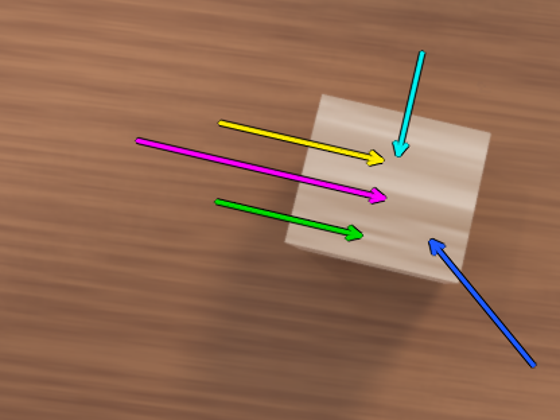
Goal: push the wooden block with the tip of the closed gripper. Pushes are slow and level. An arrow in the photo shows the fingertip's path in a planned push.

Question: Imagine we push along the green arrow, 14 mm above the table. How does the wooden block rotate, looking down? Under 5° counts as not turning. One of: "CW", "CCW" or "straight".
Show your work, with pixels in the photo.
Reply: The push goes from [217, 201] to [359, 235].
In the photo, it goes mostly right.
The center of mass is at [388, 195].
The push's line passes below the center of mass.
Pushing right, below the center of mass, turns it counterclockwise.
Answer: CCW
